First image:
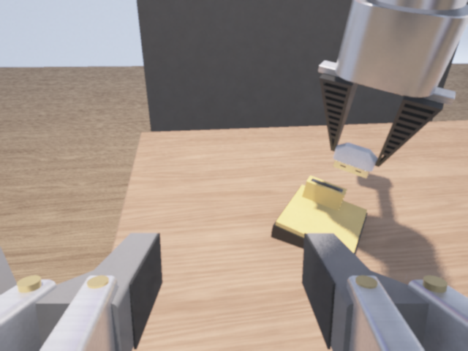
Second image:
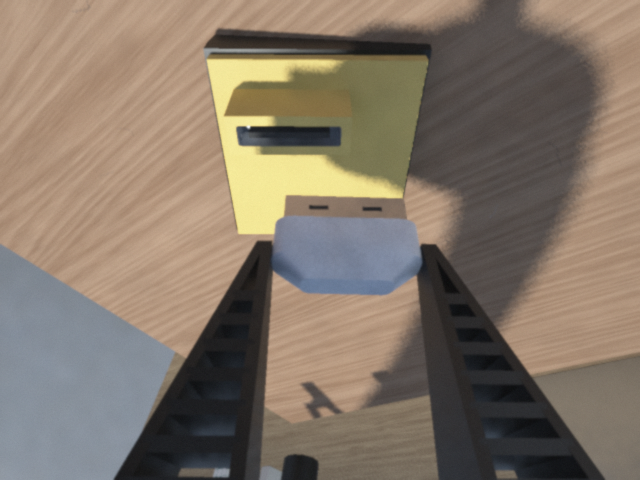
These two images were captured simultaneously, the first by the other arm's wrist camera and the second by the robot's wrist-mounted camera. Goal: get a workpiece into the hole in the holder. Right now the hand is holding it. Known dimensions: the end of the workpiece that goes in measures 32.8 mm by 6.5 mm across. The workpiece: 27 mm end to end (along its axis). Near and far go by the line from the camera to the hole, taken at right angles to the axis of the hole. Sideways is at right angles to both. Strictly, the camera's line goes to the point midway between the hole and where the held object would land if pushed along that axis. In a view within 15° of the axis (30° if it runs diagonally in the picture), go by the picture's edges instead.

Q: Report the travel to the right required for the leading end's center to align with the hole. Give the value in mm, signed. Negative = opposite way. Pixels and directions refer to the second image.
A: -16.7

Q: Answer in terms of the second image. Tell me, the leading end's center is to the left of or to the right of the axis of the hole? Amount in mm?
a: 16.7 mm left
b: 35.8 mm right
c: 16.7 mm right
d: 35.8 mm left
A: c

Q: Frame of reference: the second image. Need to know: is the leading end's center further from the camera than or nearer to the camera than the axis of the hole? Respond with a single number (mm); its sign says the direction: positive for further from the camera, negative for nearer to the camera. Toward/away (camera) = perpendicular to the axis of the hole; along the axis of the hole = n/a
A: 5.5

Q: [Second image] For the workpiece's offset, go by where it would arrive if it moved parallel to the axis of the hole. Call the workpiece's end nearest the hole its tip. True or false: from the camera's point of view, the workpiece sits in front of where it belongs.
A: False

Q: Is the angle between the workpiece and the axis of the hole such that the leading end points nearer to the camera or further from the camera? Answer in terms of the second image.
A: nearer

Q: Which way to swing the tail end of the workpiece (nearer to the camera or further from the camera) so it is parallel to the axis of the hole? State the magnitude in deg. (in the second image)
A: 9.1° nearer
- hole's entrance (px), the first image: (326, 185)
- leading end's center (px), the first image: (350, 170)
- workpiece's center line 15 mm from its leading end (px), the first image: (354, 158)
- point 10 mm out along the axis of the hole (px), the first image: (329, 177)
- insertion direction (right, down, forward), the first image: [-0.12, 0.84, 0.53]
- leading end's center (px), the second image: (344, 203)
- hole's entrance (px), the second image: (289, 136)
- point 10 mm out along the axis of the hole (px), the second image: (287, 153)
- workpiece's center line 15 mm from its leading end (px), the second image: (345, 246)
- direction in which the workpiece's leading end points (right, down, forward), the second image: [0.01, -0.80, 0.61]
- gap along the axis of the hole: 27.4 mm
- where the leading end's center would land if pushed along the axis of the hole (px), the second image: (340, 152)
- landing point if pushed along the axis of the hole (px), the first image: (341, 193)
